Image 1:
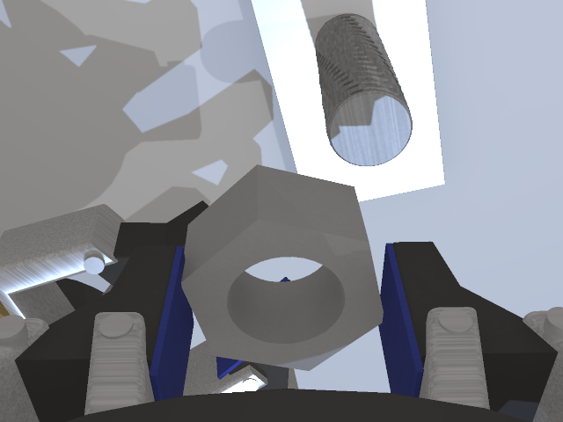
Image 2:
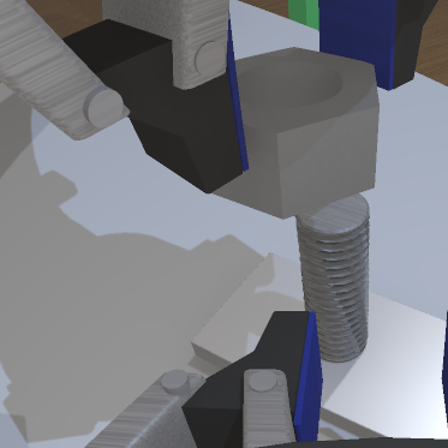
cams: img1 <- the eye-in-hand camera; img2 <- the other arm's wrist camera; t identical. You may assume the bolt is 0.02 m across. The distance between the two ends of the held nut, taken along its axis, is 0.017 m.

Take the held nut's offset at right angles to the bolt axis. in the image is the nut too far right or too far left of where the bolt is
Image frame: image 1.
too far left

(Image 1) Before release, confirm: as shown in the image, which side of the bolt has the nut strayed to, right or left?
Left

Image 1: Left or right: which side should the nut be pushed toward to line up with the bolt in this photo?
right

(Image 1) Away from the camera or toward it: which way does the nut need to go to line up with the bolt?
toward

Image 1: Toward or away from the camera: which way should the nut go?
Toward the camera

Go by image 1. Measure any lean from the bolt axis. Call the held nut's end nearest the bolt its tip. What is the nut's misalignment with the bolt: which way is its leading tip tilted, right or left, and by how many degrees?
Left, 2 degrees

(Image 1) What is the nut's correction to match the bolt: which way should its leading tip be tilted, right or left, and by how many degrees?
Right, 2 degrees

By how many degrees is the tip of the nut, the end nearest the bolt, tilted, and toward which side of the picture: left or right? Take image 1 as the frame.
2° to the left
